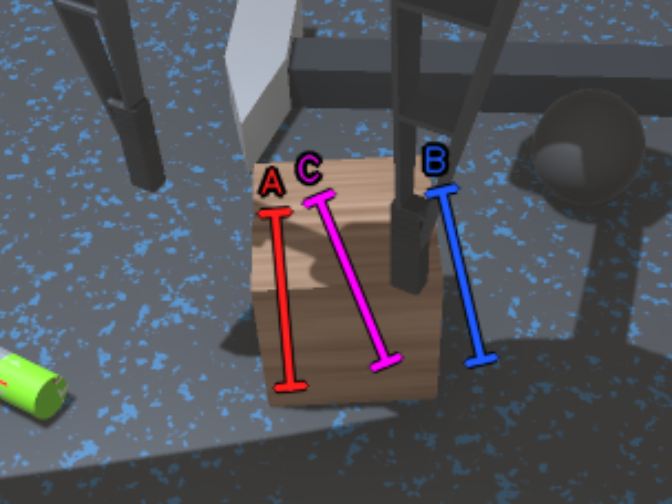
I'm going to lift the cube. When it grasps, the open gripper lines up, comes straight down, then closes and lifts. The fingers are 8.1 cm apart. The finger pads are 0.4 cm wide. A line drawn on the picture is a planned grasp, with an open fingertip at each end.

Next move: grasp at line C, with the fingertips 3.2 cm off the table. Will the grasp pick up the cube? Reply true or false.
true
